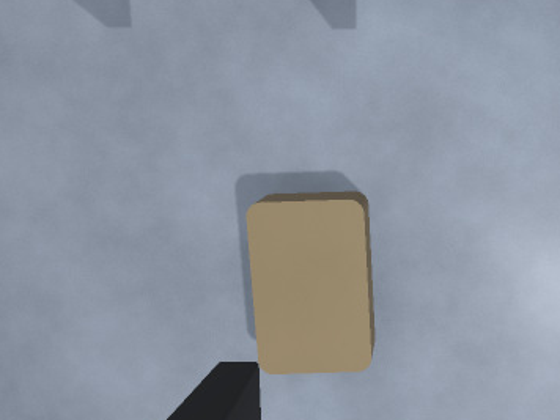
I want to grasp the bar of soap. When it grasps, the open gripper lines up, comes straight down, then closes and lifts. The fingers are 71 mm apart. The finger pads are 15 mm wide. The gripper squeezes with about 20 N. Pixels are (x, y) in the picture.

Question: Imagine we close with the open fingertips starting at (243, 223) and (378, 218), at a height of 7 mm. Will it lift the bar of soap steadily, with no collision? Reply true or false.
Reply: true
